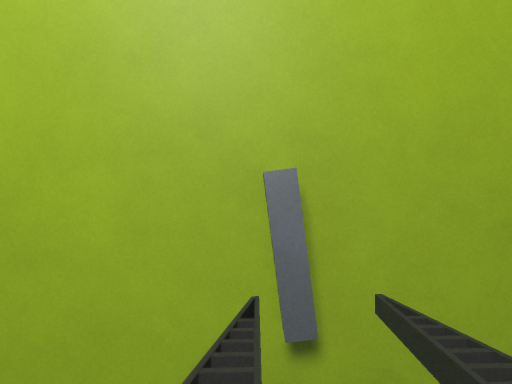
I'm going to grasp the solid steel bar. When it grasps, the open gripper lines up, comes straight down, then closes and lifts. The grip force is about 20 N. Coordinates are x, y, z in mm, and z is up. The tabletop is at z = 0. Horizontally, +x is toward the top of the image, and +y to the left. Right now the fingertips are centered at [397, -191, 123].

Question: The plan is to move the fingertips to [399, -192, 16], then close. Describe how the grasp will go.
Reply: It's held firmly, and lifts cleanly.

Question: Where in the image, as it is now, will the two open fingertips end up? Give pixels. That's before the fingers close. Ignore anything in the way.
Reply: [258, 253] and [324, 252]

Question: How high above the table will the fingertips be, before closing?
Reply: 16 mm

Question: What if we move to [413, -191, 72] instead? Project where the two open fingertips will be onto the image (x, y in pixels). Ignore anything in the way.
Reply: [258, 253] and [343, 251]

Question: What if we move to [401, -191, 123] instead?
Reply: [259, 297] and [374, 295]

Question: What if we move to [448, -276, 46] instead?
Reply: [365, 201] and [440, 200]

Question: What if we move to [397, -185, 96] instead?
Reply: [247, 287] and [345, 285]

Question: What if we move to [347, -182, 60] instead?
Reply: [246, 337] and [326, 335]

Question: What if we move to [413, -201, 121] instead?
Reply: [276, 273] and [390, 271]

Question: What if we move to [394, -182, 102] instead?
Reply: [243, 295] and [345, 294]
